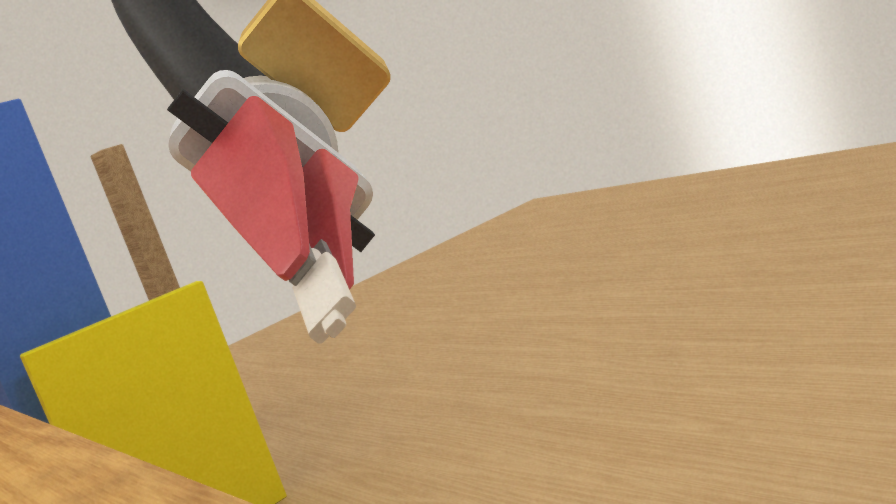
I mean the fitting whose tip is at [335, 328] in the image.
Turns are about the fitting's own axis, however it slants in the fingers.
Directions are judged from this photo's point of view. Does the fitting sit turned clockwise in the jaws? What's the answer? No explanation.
Yes
